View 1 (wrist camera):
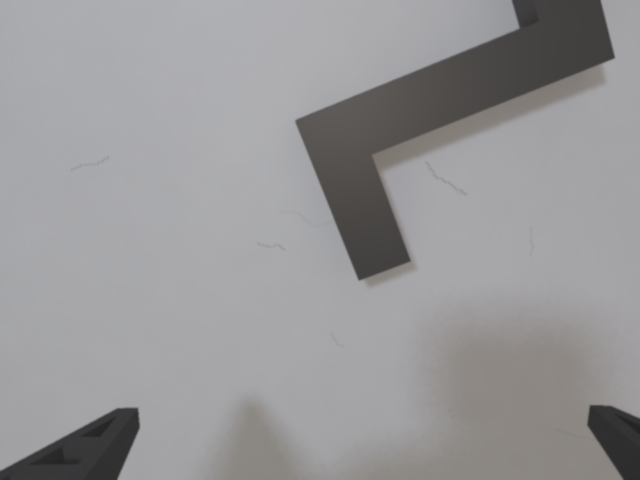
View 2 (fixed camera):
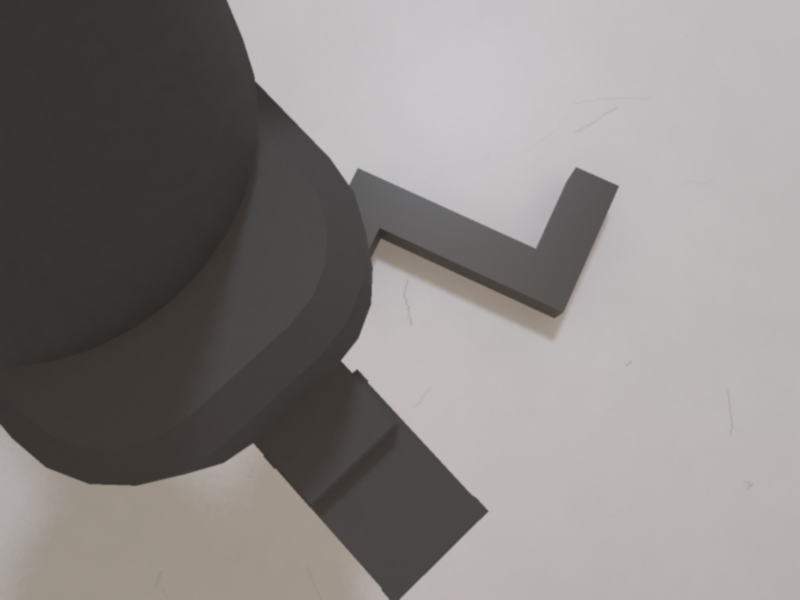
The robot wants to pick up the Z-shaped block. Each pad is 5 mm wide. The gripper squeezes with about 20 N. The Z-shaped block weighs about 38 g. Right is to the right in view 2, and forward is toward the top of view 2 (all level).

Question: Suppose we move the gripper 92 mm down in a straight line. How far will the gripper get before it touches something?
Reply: About 69 mm
